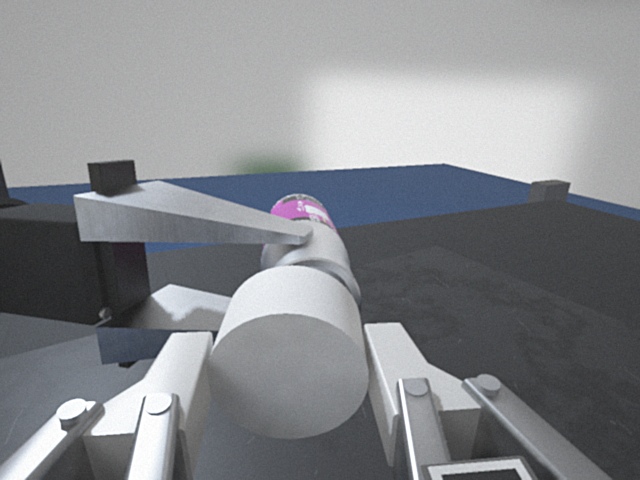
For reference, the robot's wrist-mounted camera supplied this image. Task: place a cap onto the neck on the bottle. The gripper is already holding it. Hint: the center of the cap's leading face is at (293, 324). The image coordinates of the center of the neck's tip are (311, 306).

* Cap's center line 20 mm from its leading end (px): (289, 372)
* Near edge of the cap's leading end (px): (286, 265)
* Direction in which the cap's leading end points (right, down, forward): [-0.02, -0.41, 0.91]
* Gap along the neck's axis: 14 mm
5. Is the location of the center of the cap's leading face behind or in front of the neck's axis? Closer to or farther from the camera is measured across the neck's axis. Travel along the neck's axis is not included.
In front
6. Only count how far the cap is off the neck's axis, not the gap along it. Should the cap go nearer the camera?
No
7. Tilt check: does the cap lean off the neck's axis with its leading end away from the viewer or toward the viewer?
Toward
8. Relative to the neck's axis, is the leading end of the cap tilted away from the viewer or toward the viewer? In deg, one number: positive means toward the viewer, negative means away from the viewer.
8
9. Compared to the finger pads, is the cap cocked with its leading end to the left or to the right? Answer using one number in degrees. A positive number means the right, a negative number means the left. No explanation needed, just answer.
5
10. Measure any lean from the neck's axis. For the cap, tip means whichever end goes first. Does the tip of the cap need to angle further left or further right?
Further left
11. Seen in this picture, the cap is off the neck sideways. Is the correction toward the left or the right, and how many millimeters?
Toward the right, 6 mm
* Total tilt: 10°
